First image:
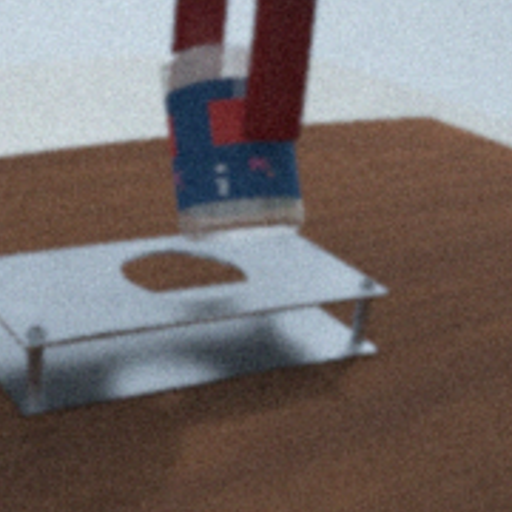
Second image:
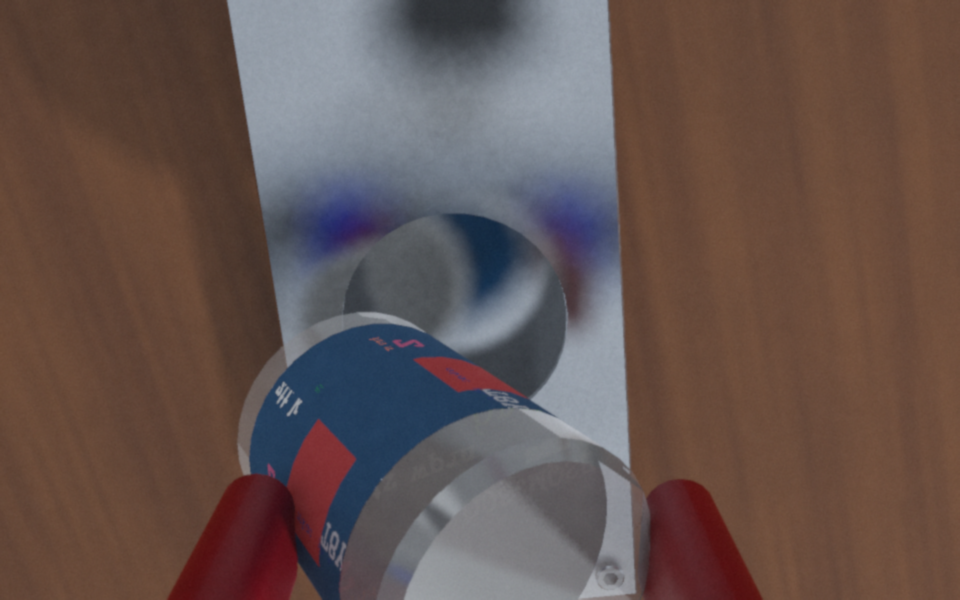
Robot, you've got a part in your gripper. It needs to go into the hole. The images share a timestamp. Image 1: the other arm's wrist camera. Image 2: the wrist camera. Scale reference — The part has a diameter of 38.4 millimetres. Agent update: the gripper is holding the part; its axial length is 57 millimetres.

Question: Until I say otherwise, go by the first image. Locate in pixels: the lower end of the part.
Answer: x=243, y=234
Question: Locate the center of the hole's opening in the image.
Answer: x=183, y=272
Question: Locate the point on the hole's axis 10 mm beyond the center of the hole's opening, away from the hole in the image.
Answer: x=186, y=244
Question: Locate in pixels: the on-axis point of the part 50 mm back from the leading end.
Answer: x=222, y=78
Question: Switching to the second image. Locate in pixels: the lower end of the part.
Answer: x=349, y=419
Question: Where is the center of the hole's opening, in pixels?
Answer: x=455, y=324
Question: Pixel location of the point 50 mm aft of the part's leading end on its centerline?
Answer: x=503, y=571
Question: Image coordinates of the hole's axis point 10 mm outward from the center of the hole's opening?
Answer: x=454, y=342
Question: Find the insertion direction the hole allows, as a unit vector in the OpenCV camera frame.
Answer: [-0.02, -0.29, 0.96]
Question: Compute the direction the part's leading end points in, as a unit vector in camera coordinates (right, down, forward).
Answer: [-0.49, -0.26, 0.83]
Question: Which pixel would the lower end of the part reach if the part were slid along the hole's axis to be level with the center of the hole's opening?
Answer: x=360, y=376
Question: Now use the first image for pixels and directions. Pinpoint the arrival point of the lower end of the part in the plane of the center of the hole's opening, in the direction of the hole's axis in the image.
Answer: x=236, y=292
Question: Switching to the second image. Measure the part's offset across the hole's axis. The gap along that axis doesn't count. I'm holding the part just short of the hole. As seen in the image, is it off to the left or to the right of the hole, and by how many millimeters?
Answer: To the left, 15.8 mm
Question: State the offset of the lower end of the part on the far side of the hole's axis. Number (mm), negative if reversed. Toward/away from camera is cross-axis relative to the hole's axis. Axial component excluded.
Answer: 12.9
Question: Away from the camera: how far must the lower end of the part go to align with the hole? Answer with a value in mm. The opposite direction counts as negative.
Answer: -12.9
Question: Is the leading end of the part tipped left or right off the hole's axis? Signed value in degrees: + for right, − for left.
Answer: -28
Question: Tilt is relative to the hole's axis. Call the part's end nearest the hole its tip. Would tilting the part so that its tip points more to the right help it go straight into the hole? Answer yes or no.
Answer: yes
